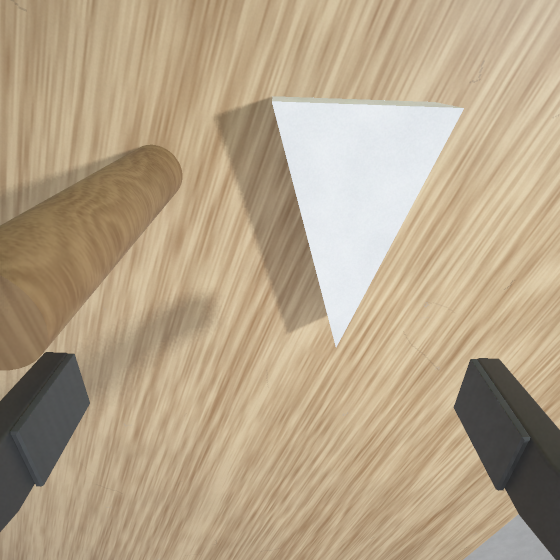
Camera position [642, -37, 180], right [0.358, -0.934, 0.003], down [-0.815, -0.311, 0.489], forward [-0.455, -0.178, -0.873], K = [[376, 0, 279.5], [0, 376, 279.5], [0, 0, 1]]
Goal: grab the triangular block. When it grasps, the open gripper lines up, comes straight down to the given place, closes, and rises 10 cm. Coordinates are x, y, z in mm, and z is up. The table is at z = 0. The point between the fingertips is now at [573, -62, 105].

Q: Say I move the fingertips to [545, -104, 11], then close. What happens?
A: It's held firmly, and lifts cleanly.

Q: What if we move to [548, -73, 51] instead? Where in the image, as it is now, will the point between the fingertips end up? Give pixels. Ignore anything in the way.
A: [277, 337]

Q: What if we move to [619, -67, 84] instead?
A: [351, 209]

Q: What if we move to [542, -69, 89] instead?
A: [262, 416]

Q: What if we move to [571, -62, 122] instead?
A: [268, 442]

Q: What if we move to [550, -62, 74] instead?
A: [252, 364]

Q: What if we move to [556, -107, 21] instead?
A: [346, 307]

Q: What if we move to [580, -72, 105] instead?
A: [319, 372]

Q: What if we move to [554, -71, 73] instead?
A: [280, 359]
